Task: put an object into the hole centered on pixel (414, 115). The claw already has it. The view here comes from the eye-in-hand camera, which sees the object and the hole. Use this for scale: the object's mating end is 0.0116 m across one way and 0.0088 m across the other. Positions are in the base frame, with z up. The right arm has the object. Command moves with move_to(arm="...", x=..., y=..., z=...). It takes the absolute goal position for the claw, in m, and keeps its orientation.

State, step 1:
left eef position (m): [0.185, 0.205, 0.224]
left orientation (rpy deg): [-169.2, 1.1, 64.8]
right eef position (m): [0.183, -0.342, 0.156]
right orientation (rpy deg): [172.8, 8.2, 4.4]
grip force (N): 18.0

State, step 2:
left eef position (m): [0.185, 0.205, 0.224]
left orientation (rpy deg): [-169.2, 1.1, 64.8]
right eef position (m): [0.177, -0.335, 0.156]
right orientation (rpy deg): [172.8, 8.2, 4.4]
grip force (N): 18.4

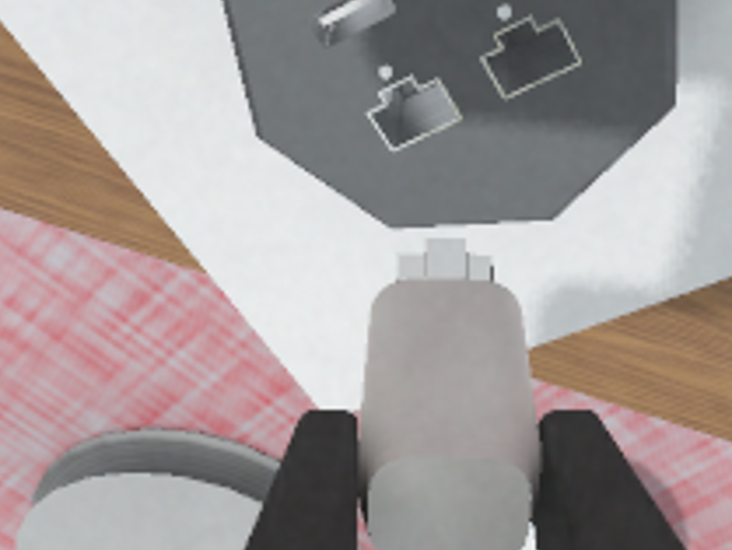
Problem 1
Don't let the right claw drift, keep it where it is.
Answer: move_to(arm="right", x=0.177, y=-0.335, z=0.156)

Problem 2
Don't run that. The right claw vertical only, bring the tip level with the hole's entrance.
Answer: move_to(arm="right", x=0.177, y=-0.335, z=0.113)
